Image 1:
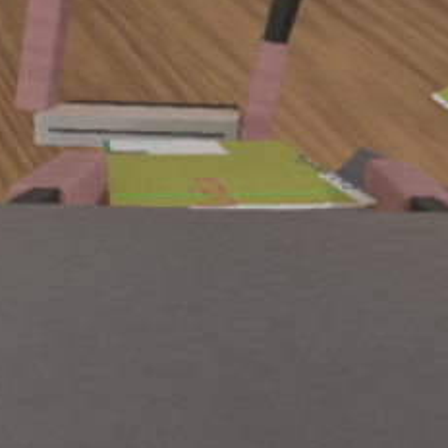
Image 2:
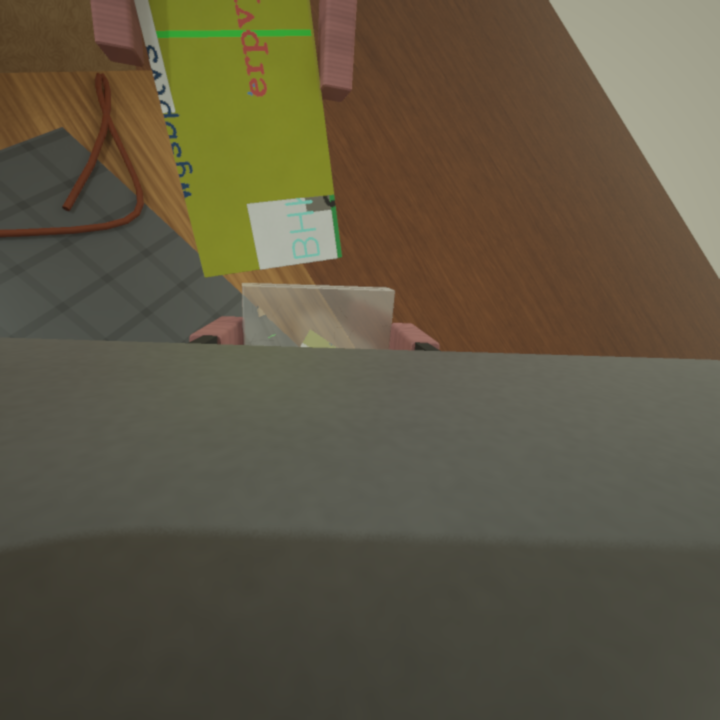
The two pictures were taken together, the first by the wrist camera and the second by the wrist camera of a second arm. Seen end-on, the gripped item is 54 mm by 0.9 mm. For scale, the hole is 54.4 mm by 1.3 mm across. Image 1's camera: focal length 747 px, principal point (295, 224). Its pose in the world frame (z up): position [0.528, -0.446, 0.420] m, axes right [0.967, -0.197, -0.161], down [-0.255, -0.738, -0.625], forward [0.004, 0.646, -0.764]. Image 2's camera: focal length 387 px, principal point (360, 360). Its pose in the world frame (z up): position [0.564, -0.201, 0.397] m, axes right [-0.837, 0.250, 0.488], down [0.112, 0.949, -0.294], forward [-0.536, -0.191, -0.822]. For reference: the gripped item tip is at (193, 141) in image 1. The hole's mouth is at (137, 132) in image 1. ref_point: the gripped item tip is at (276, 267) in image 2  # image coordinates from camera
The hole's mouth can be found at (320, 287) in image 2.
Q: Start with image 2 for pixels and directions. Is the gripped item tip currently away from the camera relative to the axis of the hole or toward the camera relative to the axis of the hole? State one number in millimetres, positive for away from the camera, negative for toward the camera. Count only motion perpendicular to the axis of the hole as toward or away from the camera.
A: -1
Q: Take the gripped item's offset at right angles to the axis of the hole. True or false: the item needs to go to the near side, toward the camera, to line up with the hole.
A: False
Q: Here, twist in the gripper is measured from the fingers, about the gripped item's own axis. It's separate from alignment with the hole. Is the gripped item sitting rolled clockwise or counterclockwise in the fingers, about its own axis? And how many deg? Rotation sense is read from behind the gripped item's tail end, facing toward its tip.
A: 0 degrees
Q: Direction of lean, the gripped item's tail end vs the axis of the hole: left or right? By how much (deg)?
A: Left, 11 degrees
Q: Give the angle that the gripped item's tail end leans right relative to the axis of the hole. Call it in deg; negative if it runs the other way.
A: -11
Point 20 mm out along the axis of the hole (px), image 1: (127, 141)
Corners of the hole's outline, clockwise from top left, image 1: (51, 128), (221, 133), (221, 137), (51, 132)
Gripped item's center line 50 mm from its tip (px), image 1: (221, 173)
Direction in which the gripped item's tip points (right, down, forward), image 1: [-0.26, -0.26, 0.93]
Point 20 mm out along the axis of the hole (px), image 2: (323, 236)
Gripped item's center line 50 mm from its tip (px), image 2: (248, 122)
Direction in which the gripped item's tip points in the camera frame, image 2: [0.11, 0.93, 0.36]
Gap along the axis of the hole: 7 mm
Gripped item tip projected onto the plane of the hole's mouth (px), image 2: (276, 285)
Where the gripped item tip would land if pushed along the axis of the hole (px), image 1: (195, 138)
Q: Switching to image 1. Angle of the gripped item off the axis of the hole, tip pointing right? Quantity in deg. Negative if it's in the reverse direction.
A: -11
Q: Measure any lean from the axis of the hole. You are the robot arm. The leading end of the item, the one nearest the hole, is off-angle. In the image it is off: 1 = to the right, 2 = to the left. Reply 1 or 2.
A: 2
